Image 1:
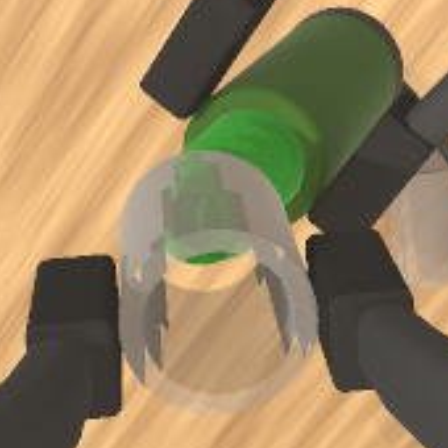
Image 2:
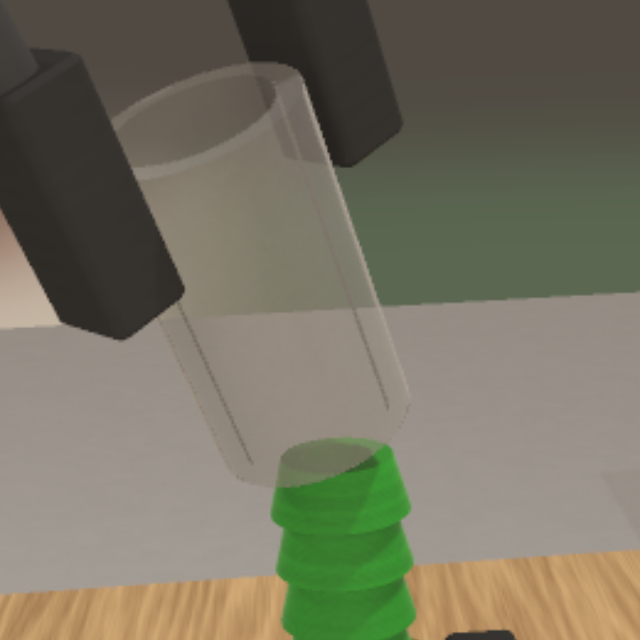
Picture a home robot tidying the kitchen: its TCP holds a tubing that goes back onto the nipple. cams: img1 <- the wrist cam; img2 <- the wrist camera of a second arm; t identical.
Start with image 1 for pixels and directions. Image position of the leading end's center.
(204, 231)
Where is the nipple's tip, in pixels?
(194, 220)
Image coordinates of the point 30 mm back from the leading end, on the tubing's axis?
(218, 317)
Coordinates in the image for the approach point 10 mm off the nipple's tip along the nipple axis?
(167, 248)
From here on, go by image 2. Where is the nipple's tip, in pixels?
(336, 455)
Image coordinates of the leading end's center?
(316, 425)
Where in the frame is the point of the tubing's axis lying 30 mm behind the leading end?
(201, 143)
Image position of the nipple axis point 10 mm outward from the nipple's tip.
(329, 359)
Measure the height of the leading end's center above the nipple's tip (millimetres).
3.8 mm
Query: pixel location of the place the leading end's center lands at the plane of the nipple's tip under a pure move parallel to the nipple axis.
(319, 461)
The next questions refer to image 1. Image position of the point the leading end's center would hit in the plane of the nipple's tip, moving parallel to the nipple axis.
(213, 221)
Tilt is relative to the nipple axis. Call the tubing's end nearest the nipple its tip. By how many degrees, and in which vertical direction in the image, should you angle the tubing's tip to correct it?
2.8° up
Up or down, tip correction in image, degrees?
Up 2.8°
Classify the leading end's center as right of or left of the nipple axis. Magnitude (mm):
right, 2.5 mm
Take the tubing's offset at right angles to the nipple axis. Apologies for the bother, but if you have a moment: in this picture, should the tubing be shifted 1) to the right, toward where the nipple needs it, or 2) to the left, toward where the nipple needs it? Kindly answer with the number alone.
2
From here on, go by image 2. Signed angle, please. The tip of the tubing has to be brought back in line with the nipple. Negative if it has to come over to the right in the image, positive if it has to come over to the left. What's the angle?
15.3°
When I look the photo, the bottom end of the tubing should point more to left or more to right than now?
left
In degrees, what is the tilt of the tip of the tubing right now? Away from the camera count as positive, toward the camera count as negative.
+15.2°
